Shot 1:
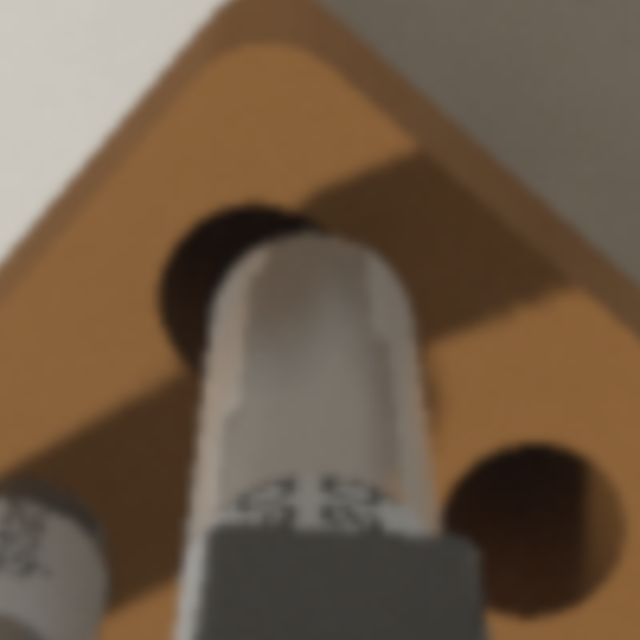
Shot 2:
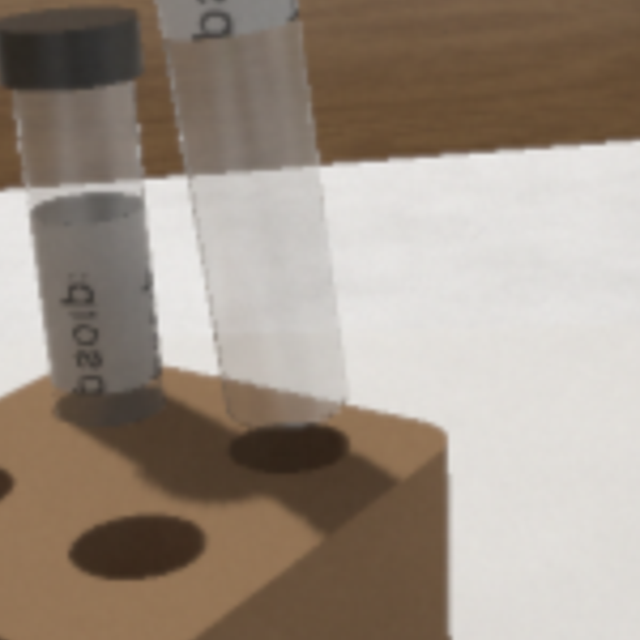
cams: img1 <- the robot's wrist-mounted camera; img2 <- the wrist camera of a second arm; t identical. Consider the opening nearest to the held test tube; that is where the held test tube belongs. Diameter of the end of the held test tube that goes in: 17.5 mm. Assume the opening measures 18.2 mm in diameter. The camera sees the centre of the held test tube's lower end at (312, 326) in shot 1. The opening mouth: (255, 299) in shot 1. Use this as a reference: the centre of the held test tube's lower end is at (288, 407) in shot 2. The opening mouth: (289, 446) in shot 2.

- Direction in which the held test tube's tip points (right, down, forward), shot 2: [0.13, 0.89, 0.43]
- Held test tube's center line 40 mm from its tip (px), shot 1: (314, 514)
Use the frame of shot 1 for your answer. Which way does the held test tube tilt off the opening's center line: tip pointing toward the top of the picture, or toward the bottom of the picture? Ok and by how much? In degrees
Up, 5°
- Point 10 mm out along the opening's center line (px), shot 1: (254, 327)
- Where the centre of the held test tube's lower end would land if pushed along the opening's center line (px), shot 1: (310, 302)
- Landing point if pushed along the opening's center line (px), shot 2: (291, 461)
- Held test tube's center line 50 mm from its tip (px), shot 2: (234, 51)
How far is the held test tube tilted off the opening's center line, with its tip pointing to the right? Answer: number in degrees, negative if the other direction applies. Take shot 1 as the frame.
1
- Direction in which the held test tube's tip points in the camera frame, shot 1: [-0.01, -0.39, 0.92]
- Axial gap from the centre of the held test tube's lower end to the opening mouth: 9 mm
